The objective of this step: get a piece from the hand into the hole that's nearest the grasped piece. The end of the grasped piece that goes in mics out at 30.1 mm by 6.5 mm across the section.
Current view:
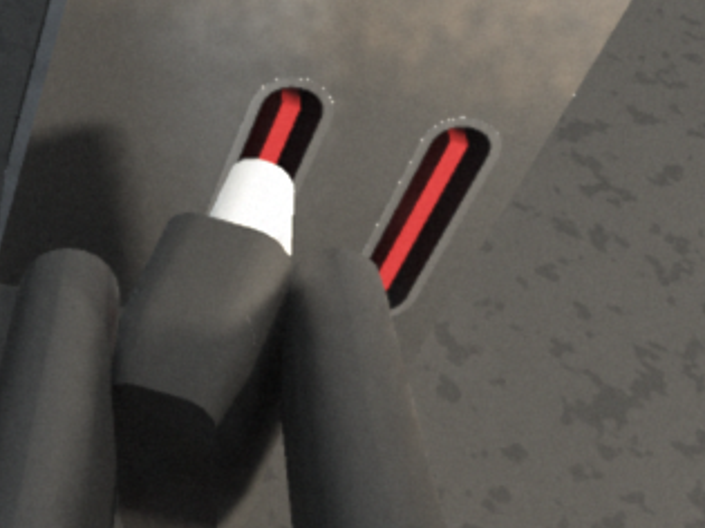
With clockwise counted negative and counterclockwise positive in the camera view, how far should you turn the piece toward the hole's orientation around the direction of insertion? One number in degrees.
-16°
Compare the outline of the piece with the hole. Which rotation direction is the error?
Counterclockwise
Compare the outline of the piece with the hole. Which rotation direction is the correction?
Clockwise
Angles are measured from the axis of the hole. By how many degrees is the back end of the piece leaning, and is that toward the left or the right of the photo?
20°, toward the left.
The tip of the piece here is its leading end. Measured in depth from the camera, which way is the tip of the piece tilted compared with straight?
Toward the camera
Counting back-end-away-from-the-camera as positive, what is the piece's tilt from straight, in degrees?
3 degrees
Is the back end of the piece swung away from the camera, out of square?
Yes
